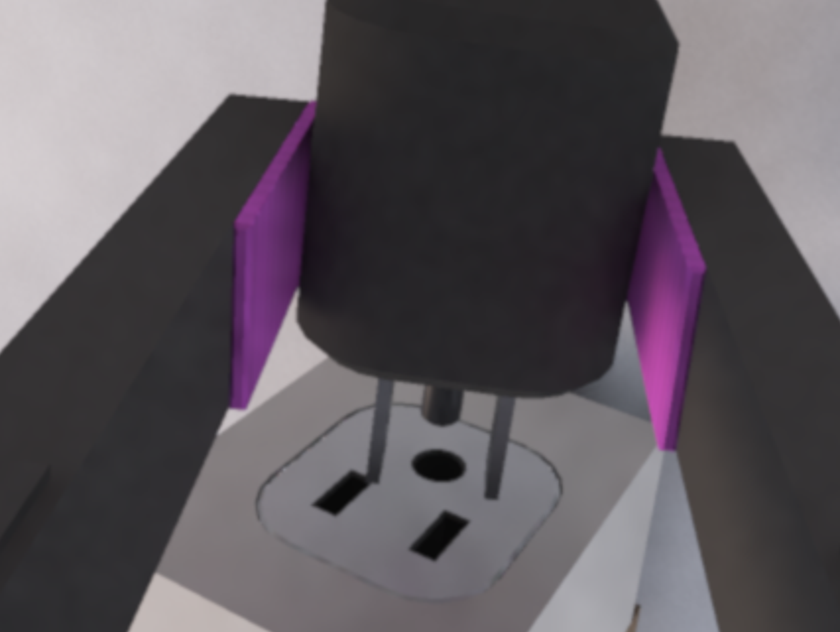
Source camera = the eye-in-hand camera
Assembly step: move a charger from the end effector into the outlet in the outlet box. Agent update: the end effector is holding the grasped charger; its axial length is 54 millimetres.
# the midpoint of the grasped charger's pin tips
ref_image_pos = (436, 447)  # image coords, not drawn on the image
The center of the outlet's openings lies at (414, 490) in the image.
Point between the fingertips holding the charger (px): (475, 187)

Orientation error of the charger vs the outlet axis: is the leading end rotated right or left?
Left

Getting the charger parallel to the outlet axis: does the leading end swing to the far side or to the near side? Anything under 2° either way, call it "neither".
neither

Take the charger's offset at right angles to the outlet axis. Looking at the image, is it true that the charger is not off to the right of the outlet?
No

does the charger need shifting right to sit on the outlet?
no
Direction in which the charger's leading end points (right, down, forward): [-0.14, 0.93, 0.35]
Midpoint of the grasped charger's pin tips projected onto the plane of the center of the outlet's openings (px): (430, 500)
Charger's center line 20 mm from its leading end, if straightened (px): (454, 288)

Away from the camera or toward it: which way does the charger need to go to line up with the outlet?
away

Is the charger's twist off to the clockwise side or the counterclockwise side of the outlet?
counterclockwise

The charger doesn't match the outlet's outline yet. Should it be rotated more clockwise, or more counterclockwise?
It should be rotated more clockwise.
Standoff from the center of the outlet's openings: 0.0072 m
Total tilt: 2°
